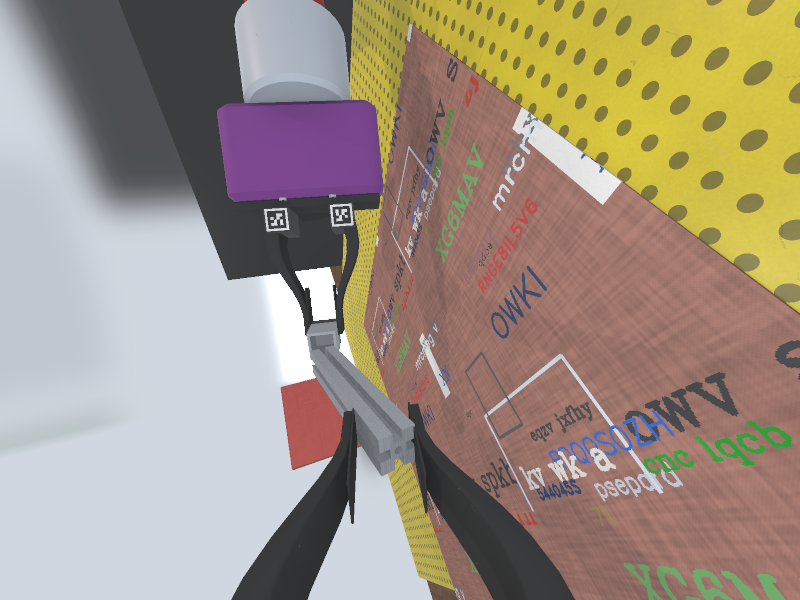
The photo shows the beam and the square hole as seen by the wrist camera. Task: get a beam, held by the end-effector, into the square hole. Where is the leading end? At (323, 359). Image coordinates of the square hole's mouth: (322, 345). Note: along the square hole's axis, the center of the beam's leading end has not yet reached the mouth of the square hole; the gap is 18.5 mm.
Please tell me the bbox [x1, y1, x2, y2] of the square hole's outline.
[309, 333, 335, 357]

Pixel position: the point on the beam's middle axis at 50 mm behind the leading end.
(351, 393)

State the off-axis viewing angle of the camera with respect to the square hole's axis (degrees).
24°

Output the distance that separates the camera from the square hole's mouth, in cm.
21.7 cm

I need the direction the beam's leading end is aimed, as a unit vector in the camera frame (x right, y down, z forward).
[-0.50, -0.17, 0.85]

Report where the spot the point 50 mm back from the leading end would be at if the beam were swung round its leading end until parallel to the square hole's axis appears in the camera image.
(311, 405)

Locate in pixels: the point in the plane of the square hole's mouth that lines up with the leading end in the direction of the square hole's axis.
(326, 347)

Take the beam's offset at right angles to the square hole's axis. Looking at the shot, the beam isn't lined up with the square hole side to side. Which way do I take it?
Left

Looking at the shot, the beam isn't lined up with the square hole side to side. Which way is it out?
Right

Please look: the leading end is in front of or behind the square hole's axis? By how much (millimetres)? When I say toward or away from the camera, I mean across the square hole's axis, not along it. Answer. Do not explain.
behind, 0.5 mm

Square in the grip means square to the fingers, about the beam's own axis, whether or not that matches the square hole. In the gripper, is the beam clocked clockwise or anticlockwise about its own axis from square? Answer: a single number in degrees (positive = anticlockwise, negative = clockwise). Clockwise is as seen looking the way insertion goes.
0

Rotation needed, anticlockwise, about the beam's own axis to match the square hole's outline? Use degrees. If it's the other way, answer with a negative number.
1

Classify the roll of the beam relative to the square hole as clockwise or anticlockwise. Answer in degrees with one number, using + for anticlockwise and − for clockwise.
-1

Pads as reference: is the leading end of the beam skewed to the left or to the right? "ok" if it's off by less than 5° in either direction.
left

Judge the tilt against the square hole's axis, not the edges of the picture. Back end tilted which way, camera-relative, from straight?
Toward the camera.

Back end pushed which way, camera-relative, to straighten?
Away from the camera.

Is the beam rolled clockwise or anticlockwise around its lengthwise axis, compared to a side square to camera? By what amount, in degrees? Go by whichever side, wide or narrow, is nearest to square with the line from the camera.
clockwise, 28°

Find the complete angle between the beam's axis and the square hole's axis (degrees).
23°
